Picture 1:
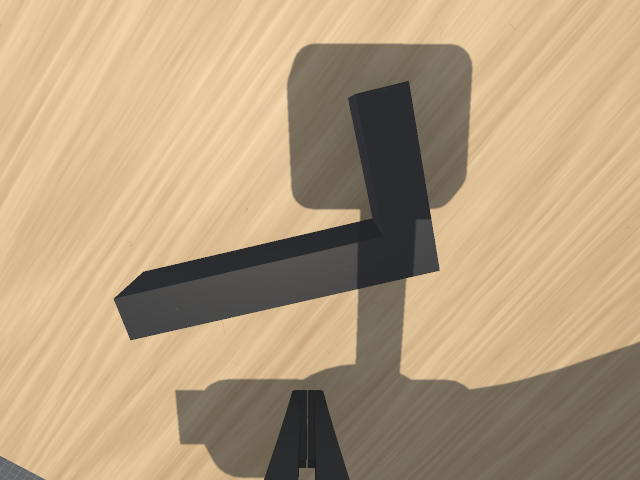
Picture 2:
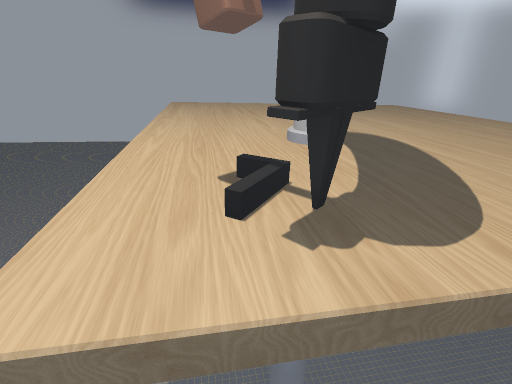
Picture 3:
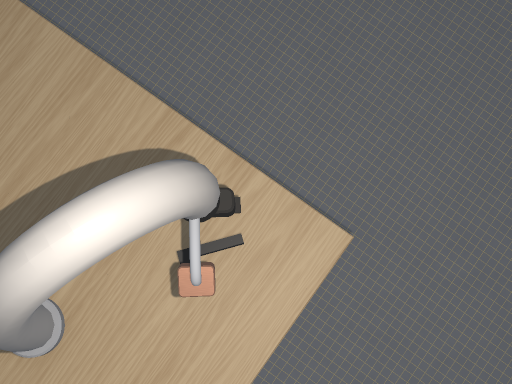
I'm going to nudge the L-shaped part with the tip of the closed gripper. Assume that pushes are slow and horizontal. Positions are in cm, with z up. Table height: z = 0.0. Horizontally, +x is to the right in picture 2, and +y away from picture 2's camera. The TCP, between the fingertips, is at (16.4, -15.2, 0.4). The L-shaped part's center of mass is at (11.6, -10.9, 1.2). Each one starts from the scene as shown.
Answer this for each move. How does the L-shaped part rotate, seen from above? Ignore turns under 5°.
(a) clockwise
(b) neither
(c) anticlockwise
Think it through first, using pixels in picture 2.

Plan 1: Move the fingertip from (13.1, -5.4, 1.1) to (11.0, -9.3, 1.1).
Center of mass: (260, 179)
Path: (272, 164) to (254, 175)
Looking along the push, its line passes 1.2 cm right of the center of mass.
Pushing on the right turns it counterclockwise.
Answer: c

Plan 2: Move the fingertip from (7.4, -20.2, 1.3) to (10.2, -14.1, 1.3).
Center of mass: (260, 179)
Path: (197, 224) to (244, 190)
The line of the push goes through the center of mass.
That leaves almost no lever to turn it.
Answer: b

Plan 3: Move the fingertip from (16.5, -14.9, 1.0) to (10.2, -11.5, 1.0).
Center of mass: (260, 179)
Path: (319, 199) to (244, 183)
Looking along the push, its line passes 1.2 cm left of the center of mass.
Pushing on the left turns it clockwise.
Answer: a

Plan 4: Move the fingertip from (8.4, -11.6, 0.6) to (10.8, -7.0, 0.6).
Center of mass: (260, 179)
Path: (225, 186) to (252, 172)
Looking along the push, its line passes 2.5 cm left of the center of mass.
Pushing on the left turns it clockwise.
Answer: a

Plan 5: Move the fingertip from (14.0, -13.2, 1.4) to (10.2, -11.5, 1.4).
Center of mass: (260, 179)
Path: (288, 186) to (245, 179)
Looking along the push, its line passes 1.1 cm left of the center of mass.
Pushing on the left turns it clockwise.
Answer: a
